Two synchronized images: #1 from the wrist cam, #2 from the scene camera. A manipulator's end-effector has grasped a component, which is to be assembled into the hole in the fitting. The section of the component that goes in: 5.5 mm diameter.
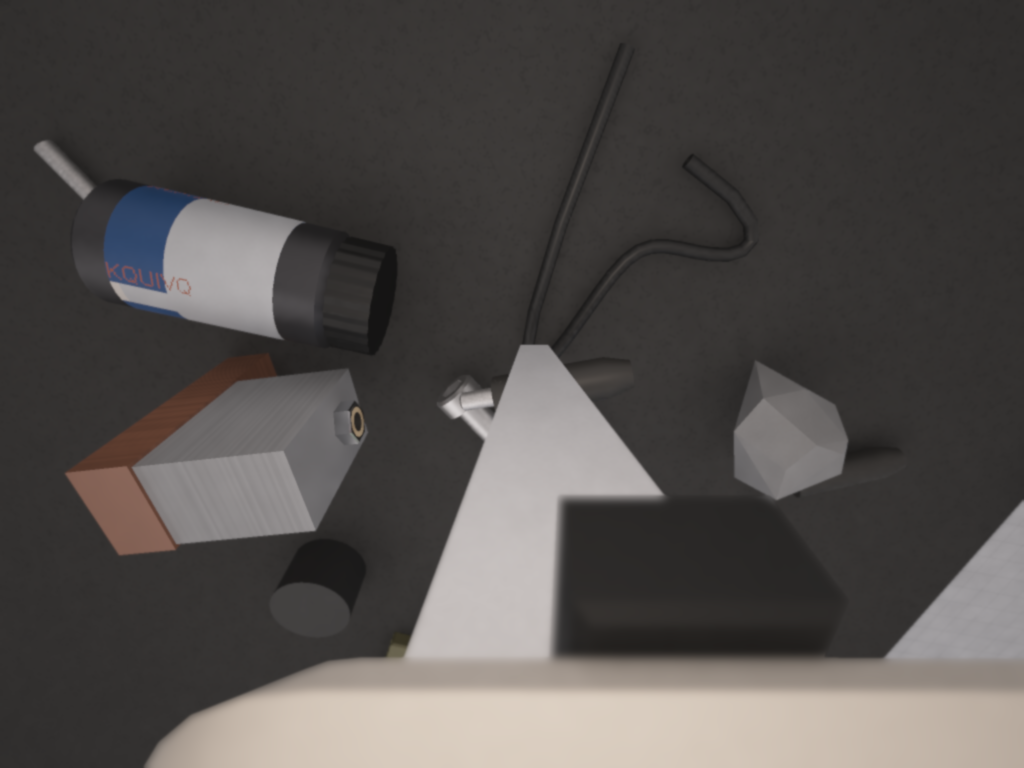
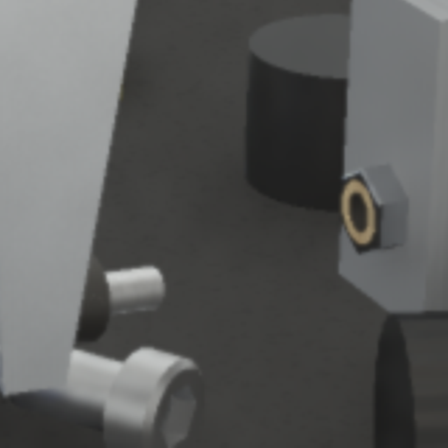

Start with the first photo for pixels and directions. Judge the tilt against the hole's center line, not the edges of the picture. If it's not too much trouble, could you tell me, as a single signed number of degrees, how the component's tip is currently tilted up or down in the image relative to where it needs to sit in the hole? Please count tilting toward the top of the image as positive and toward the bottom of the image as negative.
-3.0°
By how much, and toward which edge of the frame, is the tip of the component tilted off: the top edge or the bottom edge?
3.0° toward the bottom edge
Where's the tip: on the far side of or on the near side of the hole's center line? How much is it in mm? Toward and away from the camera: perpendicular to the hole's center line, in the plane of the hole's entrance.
far side, 5.1 mm
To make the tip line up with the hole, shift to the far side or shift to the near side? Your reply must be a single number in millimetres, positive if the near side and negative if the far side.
5.1
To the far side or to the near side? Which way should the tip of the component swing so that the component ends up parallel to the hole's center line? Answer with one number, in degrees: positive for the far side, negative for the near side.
-8.4
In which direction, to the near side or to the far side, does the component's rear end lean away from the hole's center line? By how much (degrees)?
near side, 8.4°
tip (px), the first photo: x=461, y=402
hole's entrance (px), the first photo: x=357, y=421
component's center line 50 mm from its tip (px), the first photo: x=631, y=373
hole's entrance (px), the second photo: x=358, y=212
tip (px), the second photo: x=157, y=287
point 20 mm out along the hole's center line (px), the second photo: x=227, y=236
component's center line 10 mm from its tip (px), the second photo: x=93, y=296
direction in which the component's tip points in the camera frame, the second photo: [0.76, -0.01, 0.64]
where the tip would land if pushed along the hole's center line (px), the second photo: x=355, y=249
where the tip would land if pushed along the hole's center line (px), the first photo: x=363, y=413
